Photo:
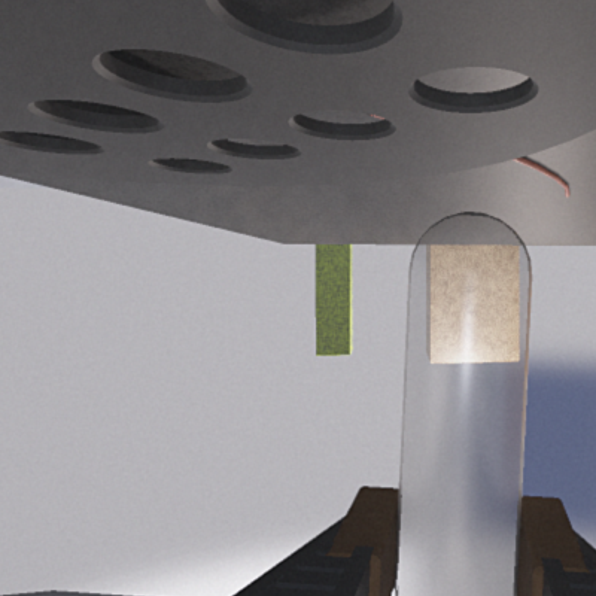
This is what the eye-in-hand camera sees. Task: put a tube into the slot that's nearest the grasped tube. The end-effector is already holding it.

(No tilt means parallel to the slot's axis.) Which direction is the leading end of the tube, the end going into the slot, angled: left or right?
right
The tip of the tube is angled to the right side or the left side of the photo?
It is angled to the right side.
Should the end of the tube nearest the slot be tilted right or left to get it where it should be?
left
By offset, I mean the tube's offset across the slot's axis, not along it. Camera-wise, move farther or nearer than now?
Farther
